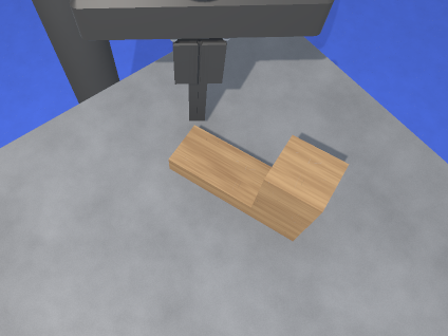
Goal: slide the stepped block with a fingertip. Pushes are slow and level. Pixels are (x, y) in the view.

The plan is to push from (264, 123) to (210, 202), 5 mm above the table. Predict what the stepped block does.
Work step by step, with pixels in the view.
In the view, it goes mostly down.
The center of mass is at (267, 184). Projected to the push's height, it's at (262, 194).
The push's line passes left of the center of mass.
Pushing down, left of the center of mass, turns it counterclockwise.
Answer: It slides, and turns counterclockwise by about 50° (seen from above).
